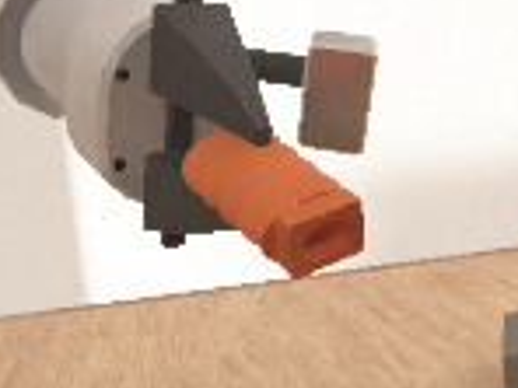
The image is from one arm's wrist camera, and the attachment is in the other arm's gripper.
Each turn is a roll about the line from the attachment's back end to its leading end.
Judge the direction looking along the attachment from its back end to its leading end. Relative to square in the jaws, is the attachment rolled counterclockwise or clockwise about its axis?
Clockwise
